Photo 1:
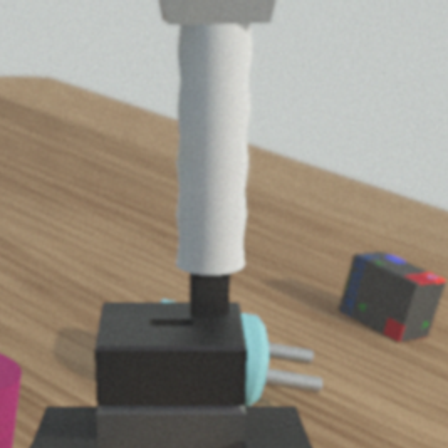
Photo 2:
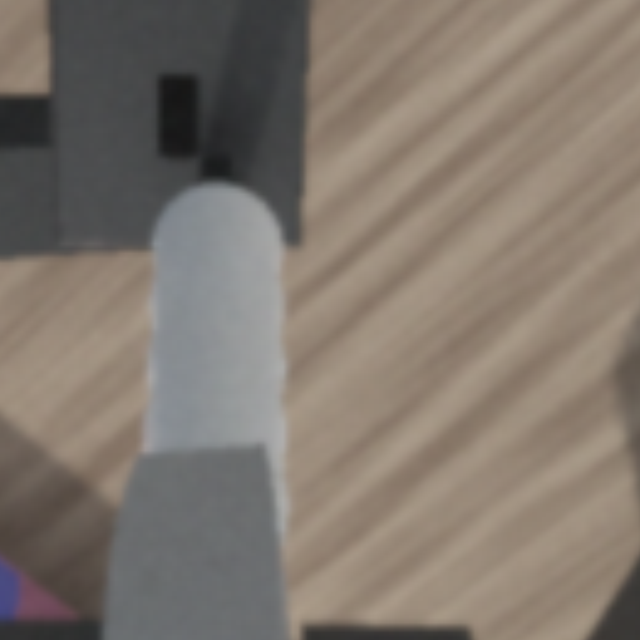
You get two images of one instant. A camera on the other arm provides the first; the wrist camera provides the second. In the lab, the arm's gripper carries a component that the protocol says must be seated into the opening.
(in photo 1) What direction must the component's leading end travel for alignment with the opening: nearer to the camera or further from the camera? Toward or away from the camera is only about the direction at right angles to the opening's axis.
Nearer
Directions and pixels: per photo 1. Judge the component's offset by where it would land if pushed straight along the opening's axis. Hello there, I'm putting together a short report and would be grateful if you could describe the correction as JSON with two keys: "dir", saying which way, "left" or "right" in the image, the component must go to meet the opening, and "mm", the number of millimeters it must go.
{"dir": "left", "mm": 4}
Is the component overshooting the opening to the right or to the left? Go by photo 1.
right
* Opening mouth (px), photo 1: x=171, y=322
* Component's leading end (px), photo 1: x=209, y=313
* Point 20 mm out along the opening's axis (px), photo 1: x=171, y=118
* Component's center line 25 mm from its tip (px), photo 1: x=214, y=55
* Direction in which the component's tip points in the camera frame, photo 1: [0.00, 0.89, 0.46]
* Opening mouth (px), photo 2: x=178, y=116
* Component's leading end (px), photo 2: x=219, y=191
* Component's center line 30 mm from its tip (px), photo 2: x=212, y=573
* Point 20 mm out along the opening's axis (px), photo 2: x=168, y=348
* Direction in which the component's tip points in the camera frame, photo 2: [-0.01, -0.62, 0.79]
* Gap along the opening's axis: 0 mm
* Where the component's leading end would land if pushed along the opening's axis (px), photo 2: x=219, y=189
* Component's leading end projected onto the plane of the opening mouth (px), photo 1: x=209, y=314
